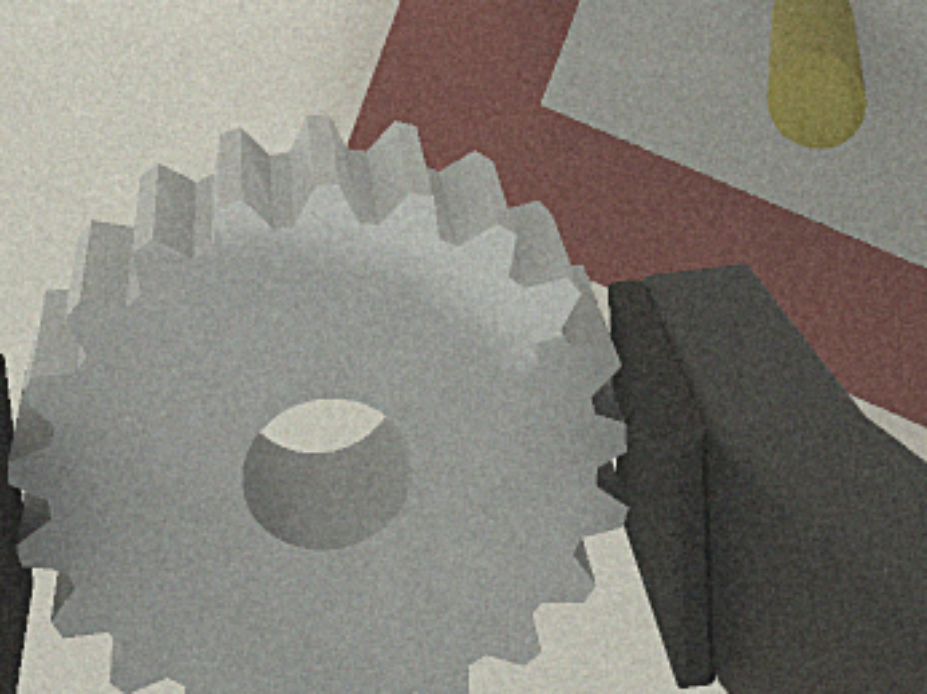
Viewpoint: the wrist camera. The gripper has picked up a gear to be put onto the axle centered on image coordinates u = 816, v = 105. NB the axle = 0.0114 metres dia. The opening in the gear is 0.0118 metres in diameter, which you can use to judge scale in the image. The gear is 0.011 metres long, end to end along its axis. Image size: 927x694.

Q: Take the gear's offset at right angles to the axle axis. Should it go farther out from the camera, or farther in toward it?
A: Farther in toward the camera, 9.8 mm.

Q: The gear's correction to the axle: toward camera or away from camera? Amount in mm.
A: Toward camera, 9.8 mm.

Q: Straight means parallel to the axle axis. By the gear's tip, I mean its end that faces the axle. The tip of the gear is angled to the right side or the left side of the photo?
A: It is angled to the left side.

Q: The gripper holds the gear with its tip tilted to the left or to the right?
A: The tip is tilted to the left.

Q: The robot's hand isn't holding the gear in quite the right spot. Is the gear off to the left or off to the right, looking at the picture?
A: It's off to the left.

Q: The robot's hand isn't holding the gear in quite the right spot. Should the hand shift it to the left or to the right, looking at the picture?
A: It should shift it to the right.

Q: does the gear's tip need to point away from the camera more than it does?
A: yes
